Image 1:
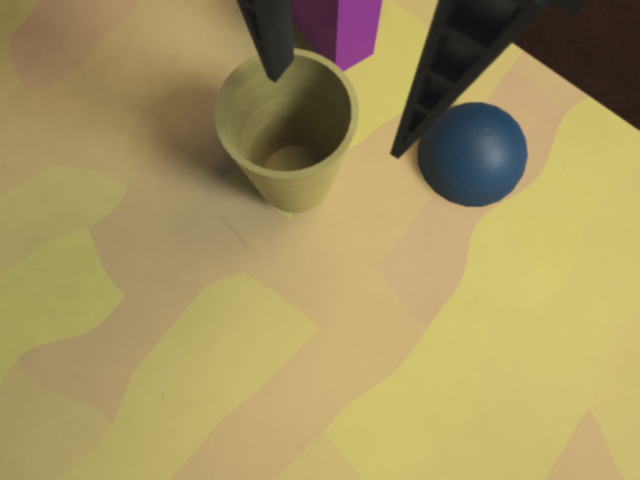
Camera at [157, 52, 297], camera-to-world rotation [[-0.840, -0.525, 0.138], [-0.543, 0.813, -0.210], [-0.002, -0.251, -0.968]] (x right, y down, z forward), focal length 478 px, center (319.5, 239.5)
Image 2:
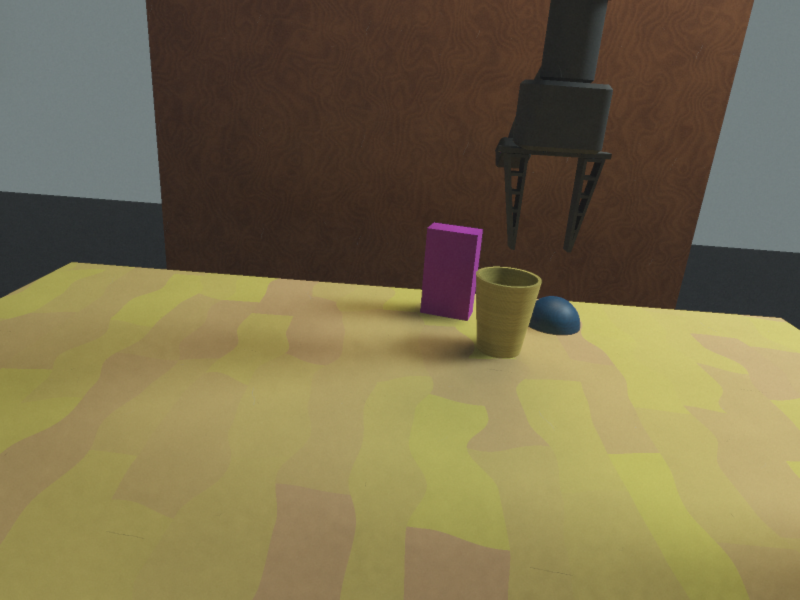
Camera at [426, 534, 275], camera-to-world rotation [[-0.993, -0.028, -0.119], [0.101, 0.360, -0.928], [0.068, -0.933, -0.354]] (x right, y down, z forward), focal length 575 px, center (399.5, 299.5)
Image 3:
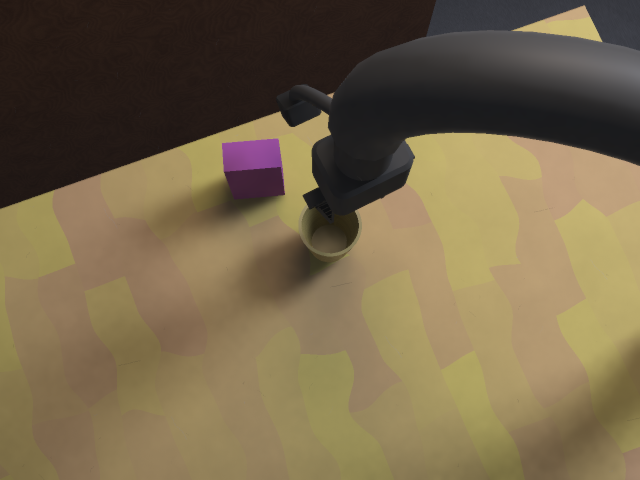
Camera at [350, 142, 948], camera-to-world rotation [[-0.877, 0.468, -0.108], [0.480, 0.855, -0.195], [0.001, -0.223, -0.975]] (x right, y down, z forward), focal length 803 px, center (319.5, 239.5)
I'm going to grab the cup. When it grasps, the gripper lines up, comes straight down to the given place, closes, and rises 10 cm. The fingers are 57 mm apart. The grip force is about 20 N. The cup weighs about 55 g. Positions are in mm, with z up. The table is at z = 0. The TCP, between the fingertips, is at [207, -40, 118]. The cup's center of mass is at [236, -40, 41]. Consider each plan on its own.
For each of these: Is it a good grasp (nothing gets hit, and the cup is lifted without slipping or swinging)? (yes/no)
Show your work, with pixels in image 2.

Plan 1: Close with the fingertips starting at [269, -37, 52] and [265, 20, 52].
Open fingertips: [476, 306] and [492, 327]
Their height above the table: 52 mm
Way in: a finger hits the cup at [480, 277].
Answer: no

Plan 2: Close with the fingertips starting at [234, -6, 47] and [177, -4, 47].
Open fingertips: [514, 322] and [567, 324]
Their height above the table: 47 mm
Way in: a finger hits the cup at [515, 286].
Answer: no
